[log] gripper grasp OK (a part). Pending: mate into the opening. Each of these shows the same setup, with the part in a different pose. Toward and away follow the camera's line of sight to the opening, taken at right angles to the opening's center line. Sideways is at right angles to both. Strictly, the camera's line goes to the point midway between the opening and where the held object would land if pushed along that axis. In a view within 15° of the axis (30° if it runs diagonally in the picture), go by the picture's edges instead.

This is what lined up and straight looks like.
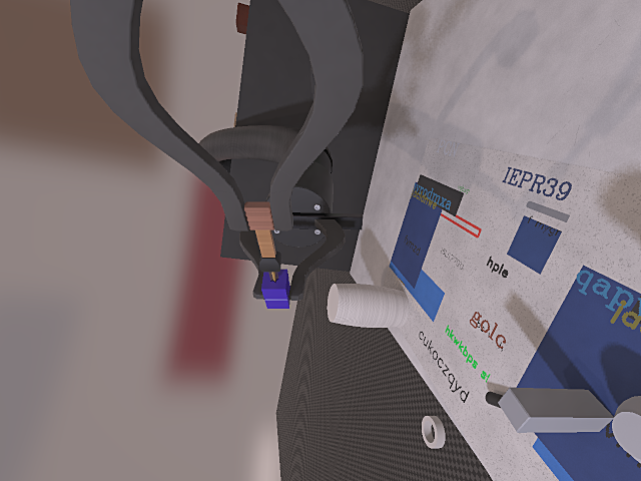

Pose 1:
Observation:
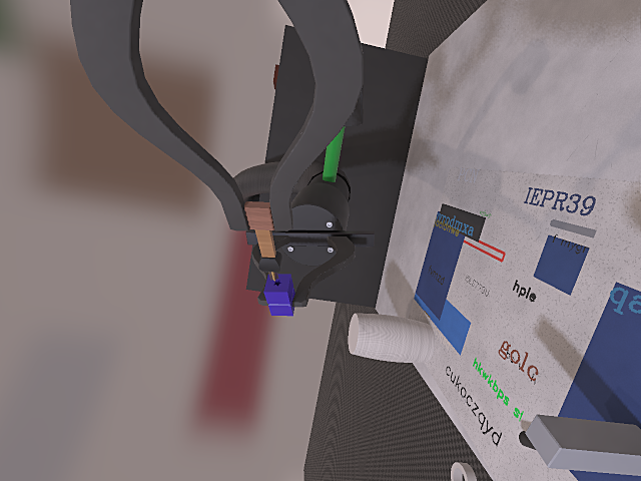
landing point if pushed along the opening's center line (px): [275, 282]
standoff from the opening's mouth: 4 mm

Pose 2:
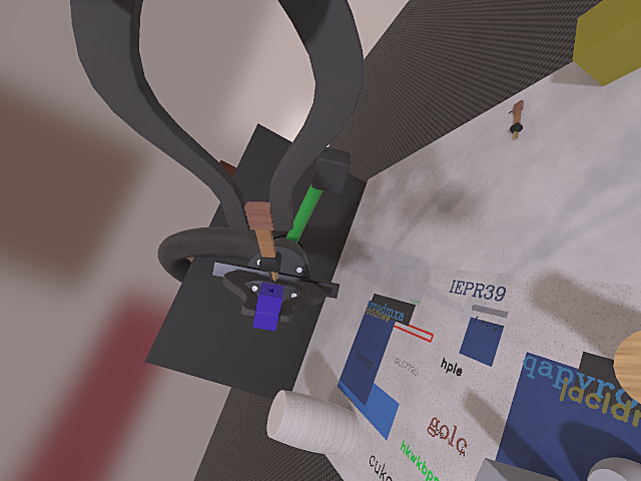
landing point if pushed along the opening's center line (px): [271, 292]
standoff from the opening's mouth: 9 mm

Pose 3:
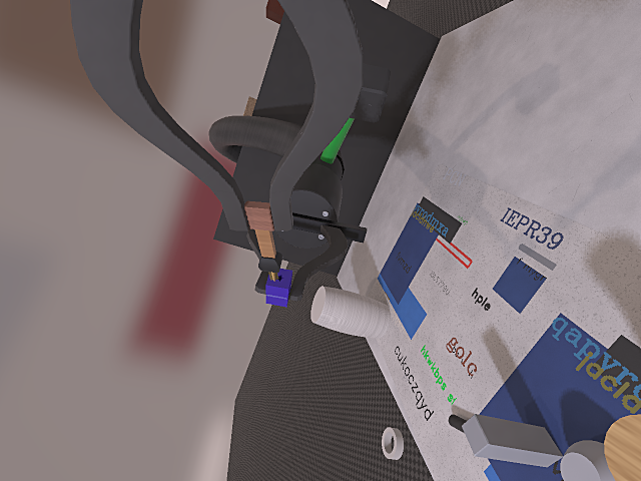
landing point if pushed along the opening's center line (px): [274, 285]
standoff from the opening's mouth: 8 mm

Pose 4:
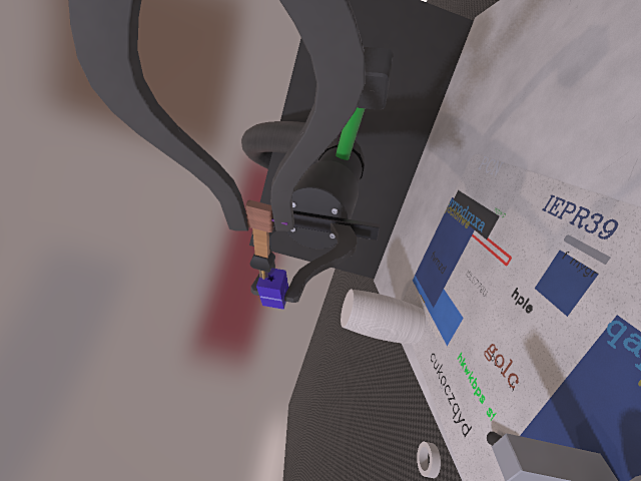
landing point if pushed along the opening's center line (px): [264, 276]
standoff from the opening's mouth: 0 mm

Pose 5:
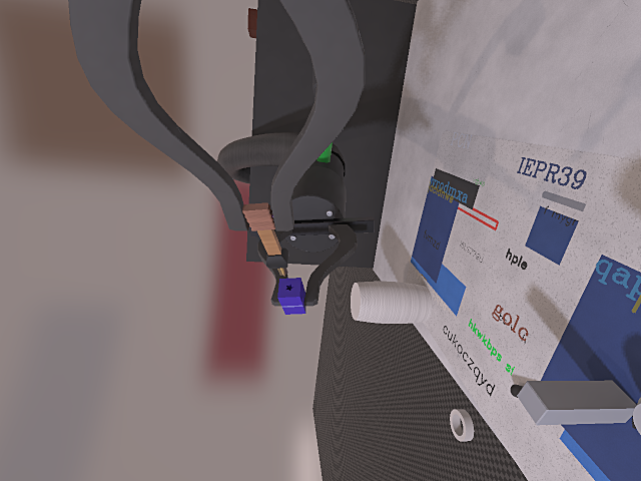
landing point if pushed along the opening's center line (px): [289, 287]
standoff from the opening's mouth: 16 mm

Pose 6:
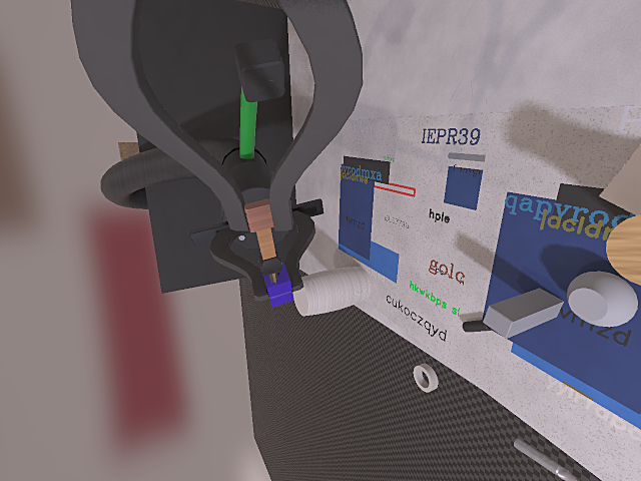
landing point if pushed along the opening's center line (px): [274, 280]
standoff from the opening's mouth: 0 mm

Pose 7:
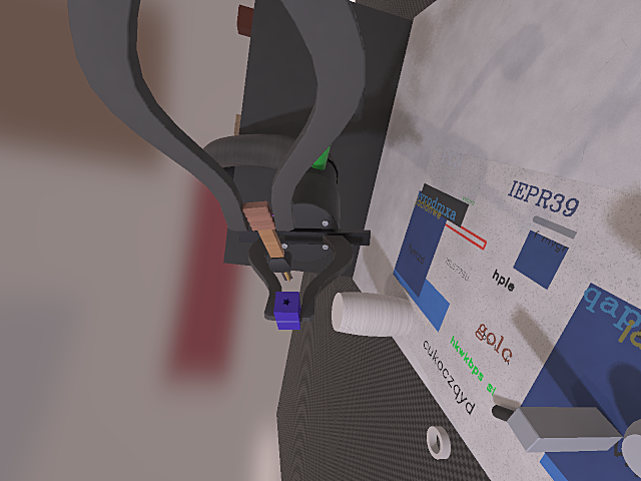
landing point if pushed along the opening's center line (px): [290, 288]
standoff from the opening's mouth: 10 mm
